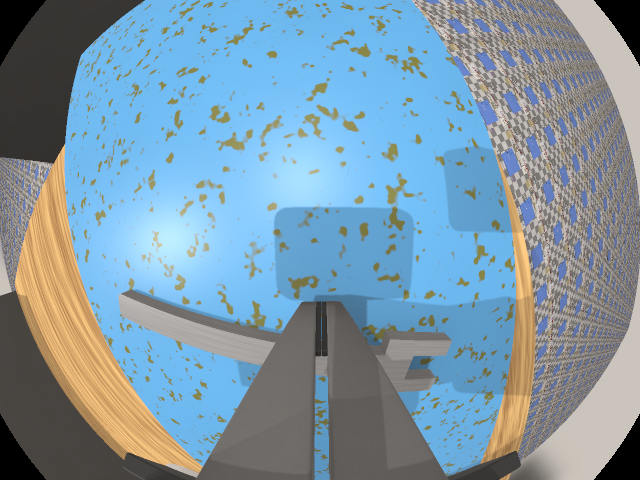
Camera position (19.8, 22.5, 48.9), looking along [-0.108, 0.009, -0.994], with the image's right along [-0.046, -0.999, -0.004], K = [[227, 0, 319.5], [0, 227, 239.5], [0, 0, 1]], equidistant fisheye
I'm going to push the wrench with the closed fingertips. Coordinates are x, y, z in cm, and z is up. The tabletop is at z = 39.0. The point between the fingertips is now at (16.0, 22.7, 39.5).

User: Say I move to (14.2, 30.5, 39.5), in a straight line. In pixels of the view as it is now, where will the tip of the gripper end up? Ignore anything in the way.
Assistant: (180, 330)

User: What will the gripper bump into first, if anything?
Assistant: The wrench
